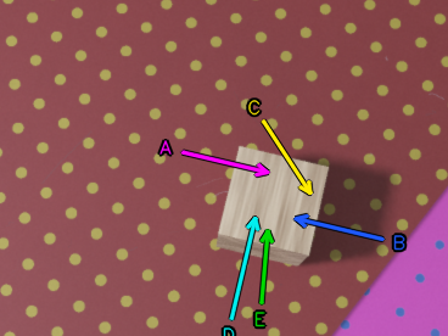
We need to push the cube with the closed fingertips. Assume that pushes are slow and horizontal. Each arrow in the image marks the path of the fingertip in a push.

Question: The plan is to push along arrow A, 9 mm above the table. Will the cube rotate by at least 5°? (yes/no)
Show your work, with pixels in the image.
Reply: The push goes from [183, 152] to [267, 172].
In the image, it goes mostly right.
The center of mass is at [269, 208]. Projected to the push's height, it's at [267, 213].
The push's line passes above the center of mass.
Pushing right, above the center of mass, turns it clockwise.
Answer: yes
